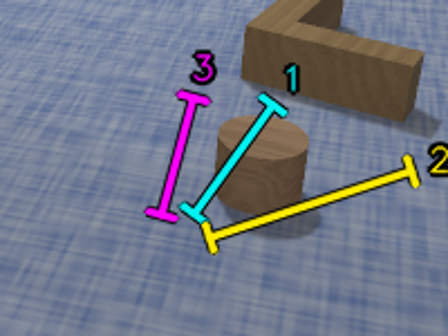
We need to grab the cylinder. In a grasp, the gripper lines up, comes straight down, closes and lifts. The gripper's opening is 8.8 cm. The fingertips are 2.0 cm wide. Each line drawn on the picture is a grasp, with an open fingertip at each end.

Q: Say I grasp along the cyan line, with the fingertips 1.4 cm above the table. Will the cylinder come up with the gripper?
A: Yes.
